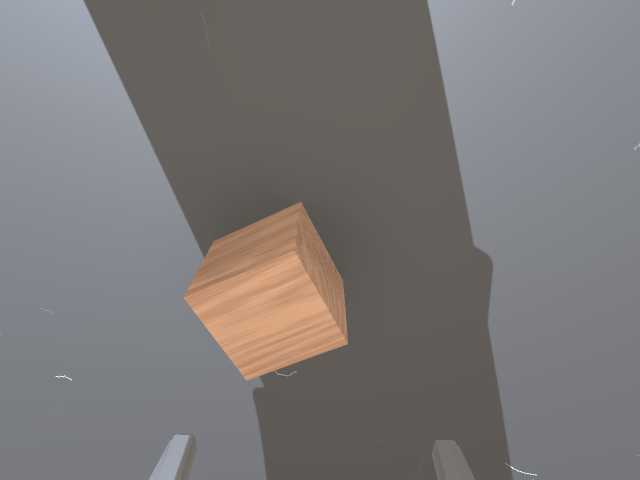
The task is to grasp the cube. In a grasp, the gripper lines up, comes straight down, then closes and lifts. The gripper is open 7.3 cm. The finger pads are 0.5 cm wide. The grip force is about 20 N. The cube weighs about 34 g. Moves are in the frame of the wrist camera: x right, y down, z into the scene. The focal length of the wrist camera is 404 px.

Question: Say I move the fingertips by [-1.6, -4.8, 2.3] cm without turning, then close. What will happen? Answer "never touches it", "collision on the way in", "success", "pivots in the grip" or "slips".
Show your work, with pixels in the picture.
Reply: Open fingertips: [171, 278] and [371, 283]
Their height above the table: 1.7 cm
Way in: clear.
The fingers overlap it by 2.2 cm from their tips.
Width at the pads: 4.5 cm
Once gripped, the pads press on it about 25° from head-on.
Weight: about 34 g
Center of mass: [274, 287], 0.3 cm horizontally from the middle of where it's gripped
The pads can hold that.
Answer: success

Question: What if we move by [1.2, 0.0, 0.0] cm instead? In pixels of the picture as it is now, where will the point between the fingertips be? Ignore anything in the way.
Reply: [352, 444]

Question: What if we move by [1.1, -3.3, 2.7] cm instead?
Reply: [344, 319]

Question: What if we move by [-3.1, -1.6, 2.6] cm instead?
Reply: [232, 366]

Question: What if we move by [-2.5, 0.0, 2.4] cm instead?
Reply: [246, 411]

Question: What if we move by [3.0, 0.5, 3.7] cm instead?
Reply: [392, 410]

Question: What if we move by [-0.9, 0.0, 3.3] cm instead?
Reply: [292, 401]

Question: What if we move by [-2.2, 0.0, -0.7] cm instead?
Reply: [239, 457]
